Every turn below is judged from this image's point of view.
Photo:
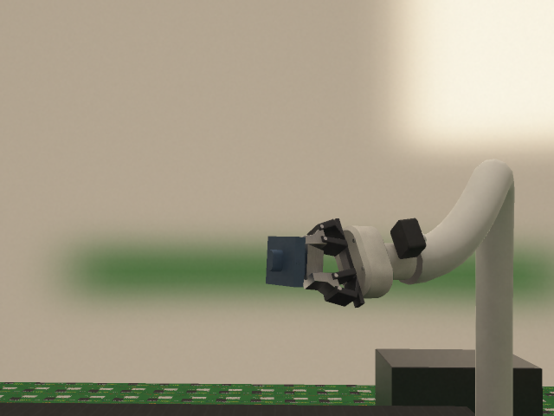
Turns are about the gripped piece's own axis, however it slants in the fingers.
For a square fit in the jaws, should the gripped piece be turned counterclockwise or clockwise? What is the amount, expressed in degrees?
counterclockwise, 27 degrees
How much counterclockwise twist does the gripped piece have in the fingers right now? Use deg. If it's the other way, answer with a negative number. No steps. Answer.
-27
